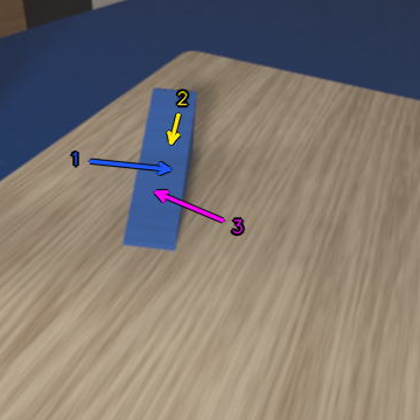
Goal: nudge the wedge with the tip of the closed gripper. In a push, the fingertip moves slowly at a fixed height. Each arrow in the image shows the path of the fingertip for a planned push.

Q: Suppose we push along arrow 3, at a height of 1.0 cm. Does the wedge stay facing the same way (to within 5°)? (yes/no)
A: no
